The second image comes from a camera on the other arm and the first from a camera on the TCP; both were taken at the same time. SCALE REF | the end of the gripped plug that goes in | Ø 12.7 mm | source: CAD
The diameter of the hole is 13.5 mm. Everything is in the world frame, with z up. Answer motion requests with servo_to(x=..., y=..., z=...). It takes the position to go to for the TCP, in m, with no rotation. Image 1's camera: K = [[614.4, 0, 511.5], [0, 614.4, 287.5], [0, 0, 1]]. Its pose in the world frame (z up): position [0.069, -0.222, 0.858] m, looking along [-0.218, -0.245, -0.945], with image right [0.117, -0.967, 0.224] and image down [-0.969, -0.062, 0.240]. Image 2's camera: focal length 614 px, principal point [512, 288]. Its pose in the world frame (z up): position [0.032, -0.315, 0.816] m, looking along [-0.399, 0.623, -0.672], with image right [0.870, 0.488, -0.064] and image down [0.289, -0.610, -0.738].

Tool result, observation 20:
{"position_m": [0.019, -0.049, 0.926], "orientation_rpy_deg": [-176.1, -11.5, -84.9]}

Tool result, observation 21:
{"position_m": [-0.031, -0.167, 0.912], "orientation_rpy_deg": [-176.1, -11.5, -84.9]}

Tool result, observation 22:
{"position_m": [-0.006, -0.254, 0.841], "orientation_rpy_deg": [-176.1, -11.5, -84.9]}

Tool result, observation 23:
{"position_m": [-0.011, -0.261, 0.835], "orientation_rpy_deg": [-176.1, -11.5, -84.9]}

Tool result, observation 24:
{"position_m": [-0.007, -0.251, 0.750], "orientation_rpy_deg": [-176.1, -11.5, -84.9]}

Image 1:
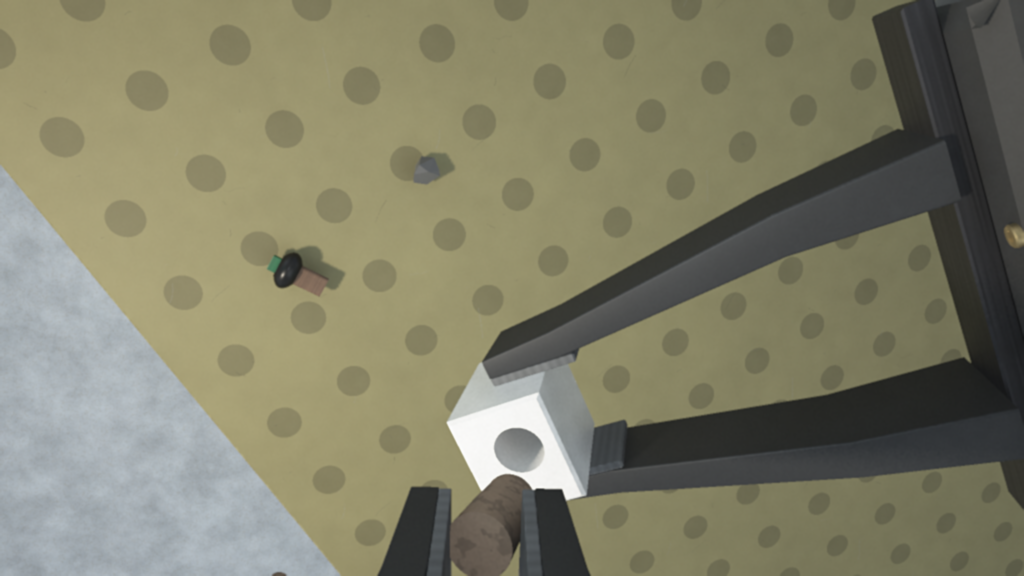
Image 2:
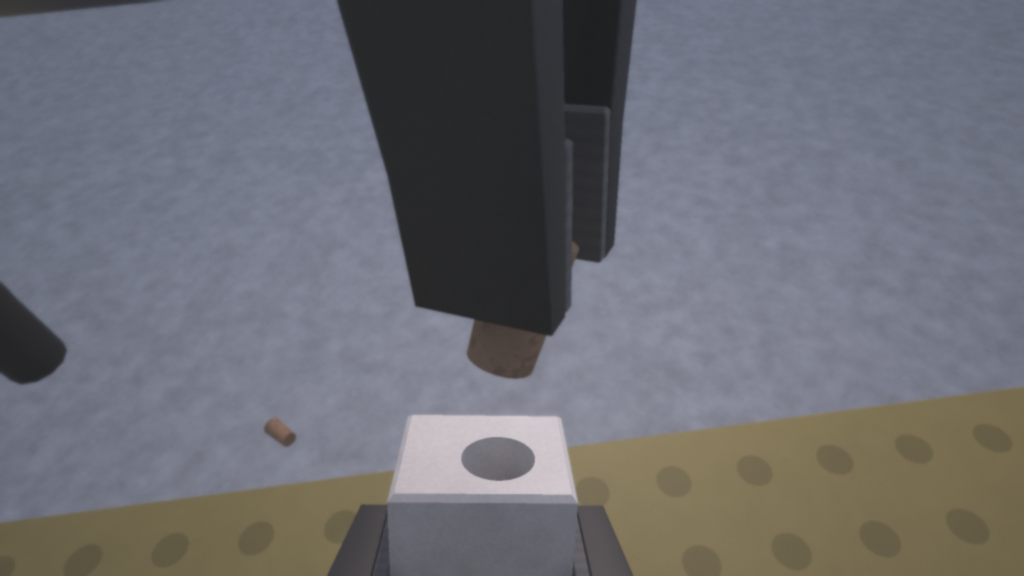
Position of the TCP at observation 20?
[0.019, -0.049, 0.926]
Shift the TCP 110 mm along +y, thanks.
servo_to(x=-0.007, y=-0.141, z=0.750)
